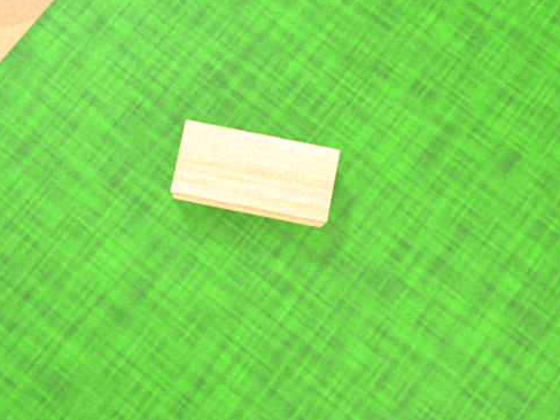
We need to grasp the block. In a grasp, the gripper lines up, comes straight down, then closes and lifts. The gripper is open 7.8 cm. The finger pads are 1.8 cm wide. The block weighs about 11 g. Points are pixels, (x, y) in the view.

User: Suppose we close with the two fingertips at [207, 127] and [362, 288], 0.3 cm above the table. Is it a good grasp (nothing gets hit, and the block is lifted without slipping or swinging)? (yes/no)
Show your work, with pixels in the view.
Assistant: Way in: a finger hits the block at [185, 131].
Answer: no
